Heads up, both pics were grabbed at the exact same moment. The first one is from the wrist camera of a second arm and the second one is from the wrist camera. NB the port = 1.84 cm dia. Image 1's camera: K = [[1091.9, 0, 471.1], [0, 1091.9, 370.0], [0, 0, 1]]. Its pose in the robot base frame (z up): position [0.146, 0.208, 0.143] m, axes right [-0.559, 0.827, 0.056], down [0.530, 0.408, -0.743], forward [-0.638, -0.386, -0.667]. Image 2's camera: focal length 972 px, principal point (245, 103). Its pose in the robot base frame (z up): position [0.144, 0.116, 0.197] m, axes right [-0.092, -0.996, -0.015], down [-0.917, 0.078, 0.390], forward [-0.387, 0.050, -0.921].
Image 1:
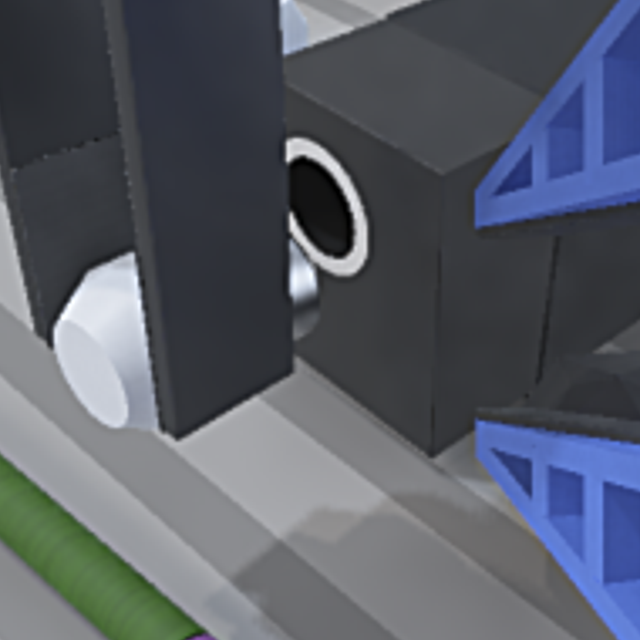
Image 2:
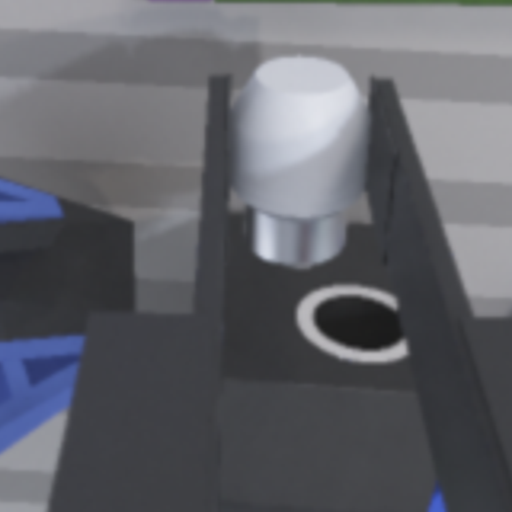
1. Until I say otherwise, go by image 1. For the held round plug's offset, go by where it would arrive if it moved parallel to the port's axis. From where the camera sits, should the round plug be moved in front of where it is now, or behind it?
behind
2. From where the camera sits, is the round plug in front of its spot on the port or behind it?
in front
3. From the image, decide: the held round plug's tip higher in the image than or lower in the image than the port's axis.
lower
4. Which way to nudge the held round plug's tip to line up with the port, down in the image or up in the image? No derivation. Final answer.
up
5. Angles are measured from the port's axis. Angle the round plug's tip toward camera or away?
toward
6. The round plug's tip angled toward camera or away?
away
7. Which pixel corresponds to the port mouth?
(319, 208)
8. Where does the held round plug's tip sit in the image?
(290, 271)
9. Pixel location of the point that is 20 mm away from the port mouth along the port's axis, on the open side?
(219, 255)
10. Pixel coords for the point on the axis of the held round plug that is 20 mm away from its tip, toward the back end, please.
(179, 328)
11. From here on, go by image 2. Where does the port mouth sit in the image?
(359, 321)
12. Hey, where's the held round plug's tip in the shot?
(293, 247)
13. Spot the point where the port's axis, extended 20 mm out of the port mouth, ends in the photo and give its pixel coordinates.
(373, 231)
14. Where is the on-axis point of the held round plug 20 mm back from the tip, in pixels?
(298, 150)
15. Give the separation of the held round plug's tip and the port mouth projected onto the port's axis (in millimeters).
17.5
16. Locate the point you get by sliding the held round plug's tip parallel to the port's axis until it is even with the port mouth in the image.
(283, 328)
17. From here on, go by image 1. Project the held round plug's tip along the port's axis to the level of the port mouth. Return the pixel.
(379, 226)
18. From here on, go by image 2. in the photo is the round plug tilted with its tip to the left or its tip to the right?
right
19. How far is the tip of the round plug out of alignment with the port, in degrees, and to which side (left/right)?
3.3 degrees, right
